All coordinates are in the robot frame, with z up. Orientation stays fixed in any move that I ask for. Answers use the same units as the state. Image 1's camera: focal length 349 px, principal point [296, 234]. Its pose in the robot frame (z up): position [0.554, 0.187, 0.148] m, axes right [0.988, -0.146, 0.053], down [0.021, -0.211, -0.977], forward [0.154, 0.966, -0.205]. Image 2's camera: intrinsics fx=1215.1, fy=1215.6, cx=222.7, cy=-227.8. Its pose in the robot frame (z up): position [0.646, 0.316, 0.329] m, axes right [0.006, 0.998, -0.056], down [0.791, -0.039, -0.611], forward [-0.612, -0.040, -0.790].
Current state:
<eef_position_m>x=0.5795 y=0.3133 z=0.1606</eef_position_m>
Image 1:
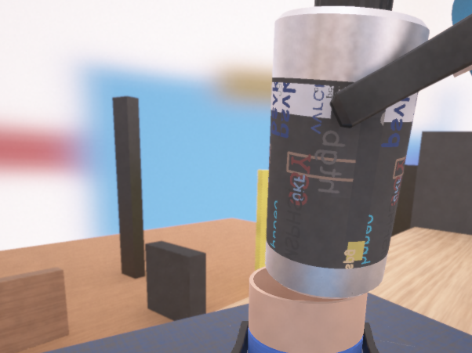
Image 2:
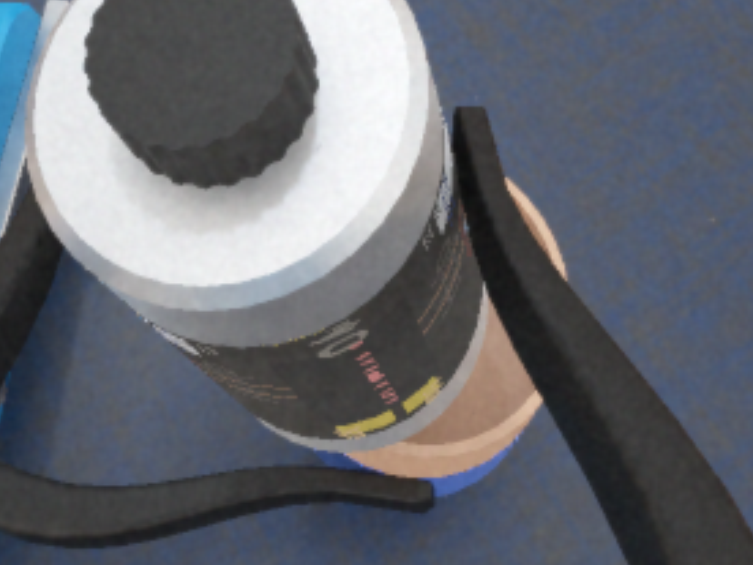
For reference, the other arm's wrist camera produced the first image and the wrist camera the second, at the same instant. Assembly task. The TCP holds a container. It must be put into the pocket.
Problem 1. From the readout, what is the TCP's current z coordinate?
0.1606
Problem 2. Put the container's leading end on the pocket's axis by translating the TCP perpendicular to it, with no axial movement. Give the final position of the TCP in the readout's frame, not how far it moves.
x=0.5760 y=0.3267 z=0.1607
